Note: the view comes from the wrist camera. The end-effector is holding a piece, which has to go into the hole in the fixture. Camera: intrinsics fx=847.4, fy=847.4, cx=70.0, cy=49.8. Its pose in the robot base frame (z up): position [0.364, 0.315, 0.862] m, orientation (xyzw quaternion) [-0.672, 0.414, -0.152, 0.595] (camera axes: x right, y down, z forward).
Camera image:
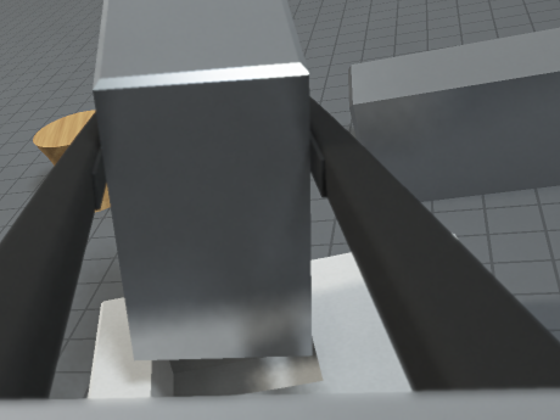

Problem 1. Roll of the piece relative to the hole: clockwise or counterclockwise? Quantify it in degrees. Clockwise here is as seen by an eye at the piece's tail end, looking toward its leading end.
1 degree clockwise
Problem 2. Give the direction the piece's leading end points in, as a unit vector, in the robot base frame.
[0.09, 0.26, -0.96]
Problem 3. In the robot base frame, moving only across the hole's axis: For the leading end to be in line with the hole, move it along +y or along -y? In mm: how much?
0.1 mm -y
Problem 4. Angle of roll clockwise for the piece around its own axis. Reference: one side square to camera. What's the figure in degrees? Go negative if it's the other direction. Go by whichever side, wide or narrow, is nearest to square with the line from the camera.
0
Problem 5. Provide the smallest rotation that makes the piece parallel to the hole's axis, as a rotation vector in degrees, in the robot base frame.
[-15, 5, 0]
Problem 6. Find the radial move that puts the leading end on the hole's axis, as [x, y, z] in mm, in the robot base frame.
[-0.1, -0.1, 0.0]
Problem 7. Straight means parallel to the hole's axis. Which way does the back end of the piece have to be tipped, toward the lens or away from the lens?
Away from the lens
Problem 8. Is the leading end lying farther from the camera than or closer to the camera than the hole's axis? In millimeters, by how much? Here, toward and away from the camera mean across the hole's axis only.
0.1 mm farther
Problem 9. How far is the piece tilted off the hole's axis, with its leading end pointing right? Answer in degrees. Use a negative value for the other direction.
-8
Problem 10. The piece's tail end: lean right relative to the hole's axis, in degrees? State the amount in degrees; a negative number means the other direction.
8
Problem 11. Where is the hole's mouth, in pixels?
[229, 341]
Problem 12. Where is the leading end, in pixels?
[216, 297]
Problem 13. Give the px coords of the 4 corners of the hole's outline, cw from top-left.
[153, 310], [298, 282], [323, 380], [149, 410]
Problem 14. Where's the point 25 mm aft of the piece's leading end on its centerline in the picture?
[208, 200]
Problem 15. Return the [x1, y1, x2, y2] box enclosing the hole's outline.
[149, 282, 323, 410]
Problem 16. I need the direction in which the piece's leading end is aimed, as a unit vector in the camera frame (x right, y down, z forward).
[0.14, 0.87, 0.48]
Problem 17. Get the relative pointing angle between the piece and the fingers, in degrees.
72
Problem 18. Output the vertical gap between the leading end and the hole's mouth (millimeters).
10.5
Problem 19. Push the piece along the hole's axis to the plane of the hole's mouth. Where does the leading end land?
[229, 341]
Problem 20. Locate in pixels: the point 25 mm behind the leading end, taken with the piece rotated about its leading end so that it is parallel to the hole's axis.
[185, 187]
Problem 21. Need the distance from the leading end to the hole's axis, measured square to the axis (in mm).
0.1
